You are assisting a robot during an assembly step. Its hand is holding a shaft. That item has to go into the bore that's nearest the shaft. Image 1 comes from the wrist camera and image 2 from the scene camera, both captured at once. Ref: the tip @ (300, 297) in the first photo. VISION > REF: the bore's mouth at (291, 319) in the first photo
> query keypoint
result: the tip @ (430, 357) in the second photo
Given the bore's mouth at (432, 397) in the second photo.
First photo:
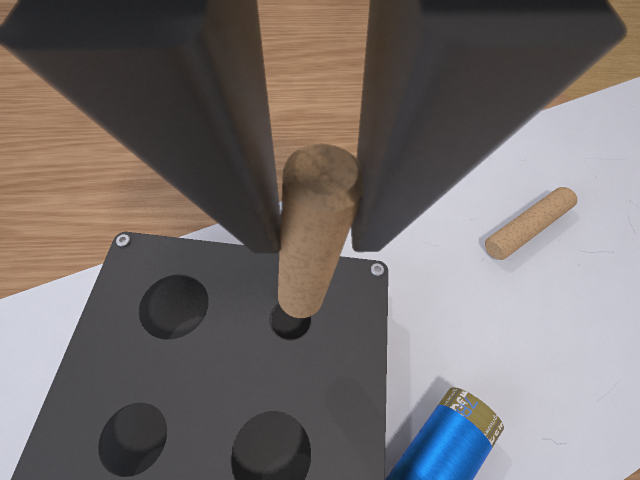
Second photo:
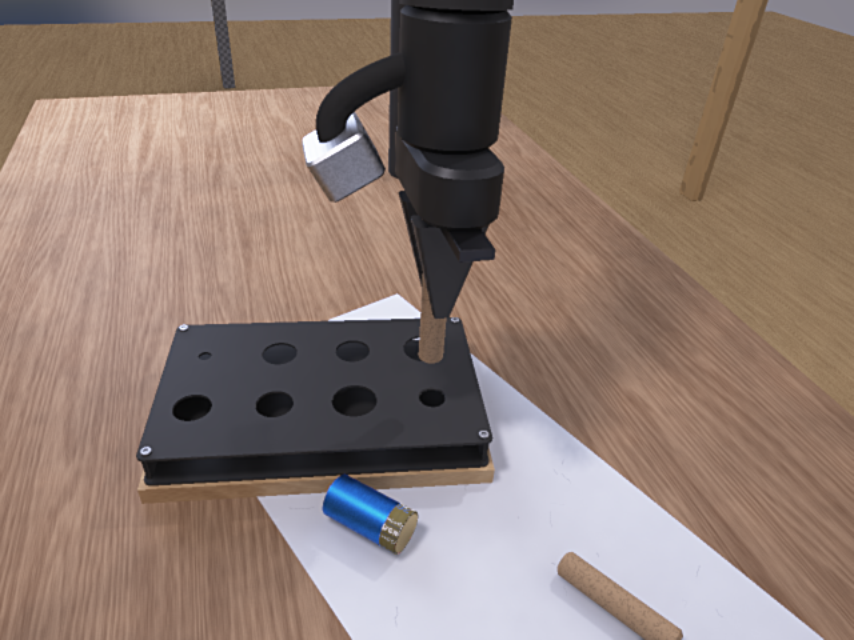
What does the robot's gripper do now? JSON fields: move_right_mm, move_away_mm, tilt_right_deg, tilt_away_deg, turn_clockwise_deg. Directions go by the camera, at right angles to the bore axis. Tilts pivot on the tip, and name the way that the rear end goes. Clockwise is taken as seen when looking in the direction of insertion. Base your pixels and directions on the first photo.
{"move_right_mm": -3.8, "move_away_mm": 4.4, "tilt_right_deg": -4, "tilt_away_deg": 1, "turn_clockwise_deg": 0}
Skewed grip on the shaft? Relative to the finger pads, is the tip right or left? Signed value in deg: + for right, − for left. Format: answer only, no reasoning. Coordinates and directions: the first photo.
-6
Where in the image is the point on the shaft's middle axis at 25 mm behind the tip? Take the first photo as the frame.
(306, 268)
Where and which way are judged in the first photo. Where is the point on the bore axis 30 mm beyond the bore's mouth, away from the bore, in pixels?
(289, 294)
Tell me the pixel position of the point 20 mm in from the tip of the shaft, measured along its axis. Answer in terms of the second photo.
(432, 332)
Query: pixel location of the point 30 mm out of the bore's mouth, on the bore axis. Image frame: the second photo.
(434, 362)
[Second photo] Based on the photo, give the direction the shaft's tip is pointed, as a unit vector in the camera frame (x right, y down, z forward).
[-0.04, 0.76, 0.65]
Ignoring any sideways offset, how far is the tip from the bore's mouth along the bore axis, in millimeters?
38.0 mm
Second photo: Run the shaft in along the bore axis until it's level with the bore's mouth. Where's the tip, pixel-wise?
(427, 402)
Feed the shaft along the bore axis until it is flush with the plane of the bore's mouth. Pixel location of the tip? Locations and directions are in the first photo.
(300, 328)
